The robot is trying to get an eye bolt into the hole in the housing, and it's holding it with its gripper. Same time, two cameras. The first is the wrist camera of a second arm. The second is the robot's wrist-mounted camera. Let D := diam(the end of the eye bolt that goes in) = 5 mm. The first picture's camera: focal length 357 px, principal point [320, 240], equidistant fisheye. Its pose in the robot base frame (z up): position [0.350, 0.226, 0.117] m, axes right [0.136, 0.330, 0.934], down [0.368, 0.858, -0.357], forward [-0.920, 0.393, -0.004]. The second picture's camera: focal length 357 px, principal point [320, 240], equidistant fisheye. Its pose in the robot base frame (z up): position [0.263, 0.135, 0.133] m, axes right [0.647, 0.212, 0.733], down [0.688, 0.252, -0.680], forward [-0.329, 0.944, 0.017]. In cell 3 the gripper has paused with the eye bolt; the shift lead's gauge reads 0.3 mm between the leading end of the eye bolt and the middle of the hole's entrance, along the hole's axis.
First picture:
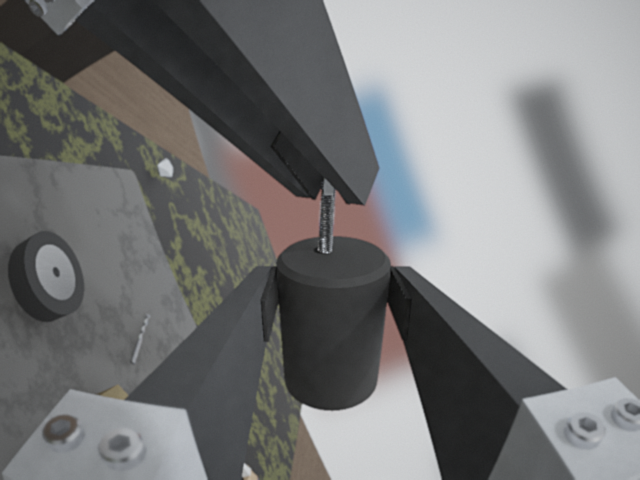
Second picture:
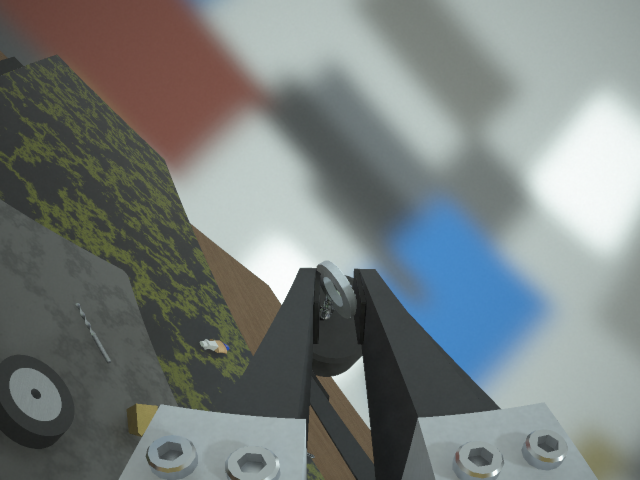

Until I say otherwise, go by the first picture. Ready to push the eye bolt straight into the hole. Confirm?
Not yet. Swing the eye bolt's tail end 3 deg to the left and 3 deg further from the camera, pivoting on its tip. Shift the eye bolt 1 mm to the left and 1 mm further from the camera. Then guide it straight in.
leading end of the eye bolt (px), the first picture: [324, 250]
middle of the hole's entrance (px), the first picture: [321, 250]
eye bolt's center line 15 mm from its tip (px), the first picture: [327, 209]
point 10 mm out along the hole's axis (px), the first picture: [321, 222]
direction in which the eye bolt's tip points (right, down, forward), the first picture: [-0.05, 0.91, 0.41]
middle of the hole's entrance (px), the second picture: [321, 313]
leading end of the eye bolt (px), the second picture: [325, 313]
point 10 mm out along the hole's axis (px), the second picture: [322, 306]
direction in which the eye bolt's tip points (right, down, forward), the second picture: [-0.11, 0.45, 0.89]
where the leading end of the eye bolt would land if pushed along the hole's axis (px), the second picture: [325, 314]
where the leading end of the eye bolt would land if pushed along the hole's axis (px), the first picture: [324, 251]

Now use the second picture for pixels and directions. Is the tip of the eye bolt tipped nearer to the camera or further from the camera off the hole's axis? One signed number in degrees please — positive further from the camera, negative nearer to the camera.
0

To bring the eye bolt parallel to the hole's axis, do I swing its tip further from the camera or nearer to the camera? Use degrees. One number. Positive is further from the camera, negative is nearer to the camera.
0
